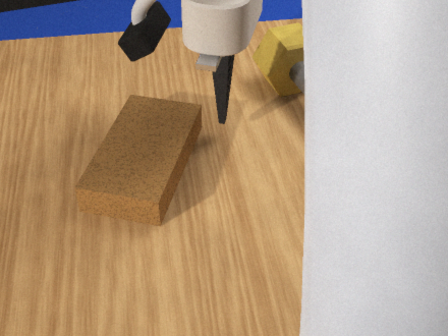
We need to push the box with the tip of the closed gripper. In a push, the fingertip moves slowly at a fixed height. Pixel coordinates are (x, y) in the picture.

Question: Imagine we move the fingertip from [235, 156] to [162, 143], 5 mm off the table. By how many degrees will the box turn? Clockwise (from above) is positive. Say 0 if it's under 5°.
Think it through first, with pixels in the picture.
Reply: In the picture, it goes mostly left.
The center of mass is at [144, 154]. Projected to the push's height, it's at [145, 162].
The push's line passes above the center of mass.
Pushing left, above the center of mass, turns it counterclockwise.
Answer: -20
